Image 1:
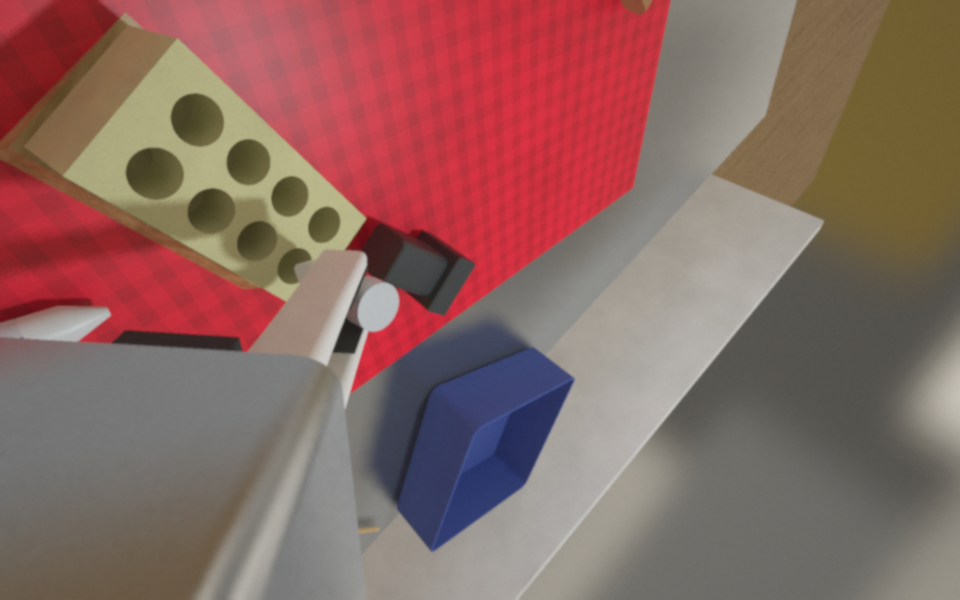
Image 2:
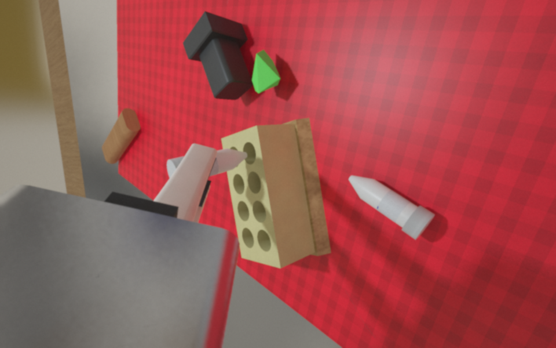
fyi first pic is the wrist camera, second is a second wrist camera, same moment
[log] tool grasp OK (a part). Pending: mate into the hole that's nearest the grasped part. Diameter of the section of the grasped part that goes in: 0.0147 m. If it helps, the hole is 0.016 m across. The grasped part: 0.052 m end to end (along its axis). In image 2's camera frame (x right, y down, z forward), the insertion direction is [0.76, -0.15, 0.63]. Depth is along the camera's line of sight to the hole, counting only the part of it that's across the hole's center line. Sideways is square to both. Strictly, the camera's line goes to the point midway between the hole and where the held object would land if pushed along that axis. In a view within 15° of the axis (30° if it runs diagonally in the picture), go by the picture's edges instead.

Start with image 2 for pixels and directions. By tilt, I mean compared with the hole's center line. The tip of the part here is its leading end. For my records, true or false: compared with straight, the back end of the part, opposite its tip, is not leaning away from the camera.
False
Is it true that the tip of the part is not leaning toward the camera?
No
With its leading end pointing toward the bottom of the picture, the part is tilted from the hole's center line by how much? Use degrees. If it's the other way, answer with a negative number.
-7
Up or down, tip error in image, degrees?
Up 7°
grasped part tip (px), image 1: (298, 268)
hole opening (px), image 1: (295, 266)
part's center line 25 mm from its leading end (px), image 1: (334, 285)
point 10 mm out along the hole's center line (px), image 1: (309, 275)
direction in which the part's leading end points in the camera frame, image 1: [-0.75, -0.30, 0.59]
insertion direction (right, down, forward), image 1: [-0.77, -0.39, 0.51]
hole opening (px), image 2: (249, 153)
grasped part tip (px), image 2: (245, 154)
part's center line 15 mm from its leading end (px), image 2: (227, 159)
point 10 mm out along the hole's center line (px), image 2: (237, 154)
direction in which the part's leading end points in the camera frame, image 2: [0.77, -0.26, 0.59]
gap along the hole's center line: 3.0 mm
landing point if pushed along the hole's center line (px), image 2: (249, 154)
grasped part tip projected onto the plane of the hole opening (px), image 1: (294, 265)
